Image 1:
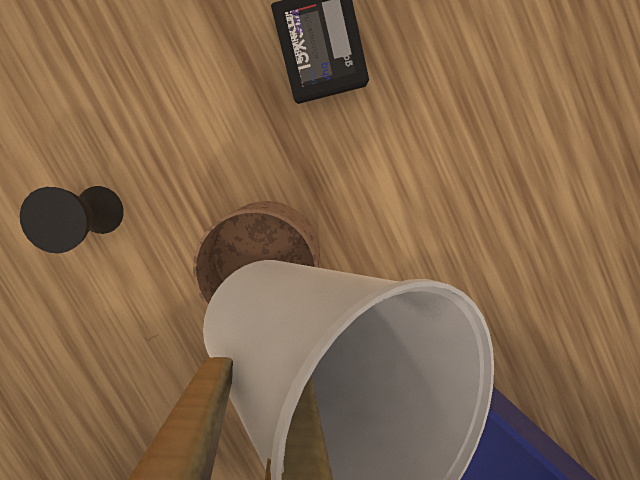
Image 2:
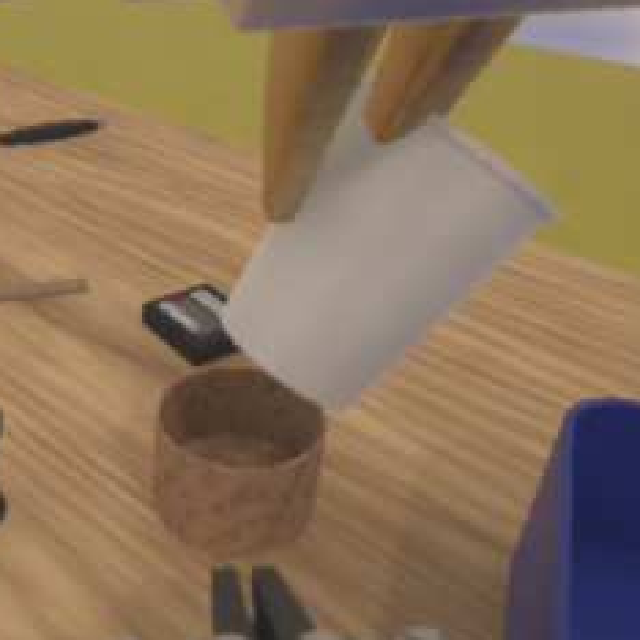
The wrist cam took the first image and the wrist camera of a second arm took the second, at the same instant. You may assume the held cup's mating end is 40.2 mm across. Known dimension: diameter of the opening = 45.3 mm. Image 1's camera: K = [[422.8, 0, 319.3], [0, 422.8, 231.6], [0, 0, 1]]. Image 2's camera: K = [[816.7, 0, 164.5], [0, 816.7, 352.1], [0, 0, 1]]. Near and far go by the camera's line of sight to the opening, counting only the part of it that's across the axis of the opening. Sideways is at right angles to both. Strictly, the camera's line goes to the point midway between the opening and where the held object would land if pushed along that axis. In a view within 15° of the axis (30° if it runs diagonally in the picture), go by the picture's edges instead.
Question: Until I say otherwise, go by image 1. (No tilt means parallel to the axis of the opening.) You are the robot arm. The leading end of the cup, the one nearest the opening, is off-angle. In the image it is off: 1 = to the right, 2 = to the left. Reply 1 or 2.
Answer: 2
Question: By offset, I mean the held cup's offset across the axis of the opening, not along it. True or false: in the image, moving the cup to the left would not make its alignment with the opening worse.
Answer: True
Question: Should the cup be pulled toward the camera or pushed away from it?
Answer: pulled
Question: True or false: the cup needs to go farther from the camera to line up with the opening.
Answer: False
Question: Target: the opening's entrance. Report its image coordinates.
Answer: (255, 271)
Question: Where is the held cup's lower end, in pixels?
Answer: (263, 319)
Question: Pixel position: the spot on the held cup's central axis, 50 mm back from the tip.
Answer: (358, 388)
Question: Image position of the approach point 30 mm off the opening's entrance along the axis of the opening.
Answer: (238, 297)
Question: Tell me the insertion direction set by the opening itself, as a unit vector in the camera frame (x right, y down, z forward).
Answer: [0.02, -0.17, 0.99]
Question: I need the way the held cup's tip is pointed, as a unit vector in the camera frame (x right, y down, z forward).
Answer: [-0.55, -0.15, 0.82]
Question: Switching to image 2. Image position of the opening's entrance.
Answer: (240, 413)
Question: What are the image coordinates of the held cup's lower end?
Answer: (284, 359)
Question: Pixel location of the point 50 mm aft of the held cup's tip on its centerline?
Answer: (410, 195)
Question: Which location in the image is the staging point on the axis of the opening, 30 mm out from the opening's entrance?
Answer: (247, 322)
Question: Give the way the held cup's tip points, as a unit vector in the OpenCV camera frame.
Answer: [-0.55, 0.78, 0.31]
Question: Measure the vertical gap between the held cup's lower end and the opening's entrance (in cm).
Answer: 2.3 cm
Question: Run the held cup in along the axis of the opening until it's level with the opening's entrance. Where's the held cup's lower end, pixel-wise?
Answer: (276, 430)
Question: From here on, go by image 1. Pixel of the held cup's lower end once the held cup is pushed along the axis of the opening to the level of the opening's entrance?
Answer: (272, 297)
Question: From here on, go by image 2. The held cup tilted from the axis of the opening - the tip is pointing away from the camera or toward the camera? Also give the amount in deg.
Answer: Toward, 18 deg
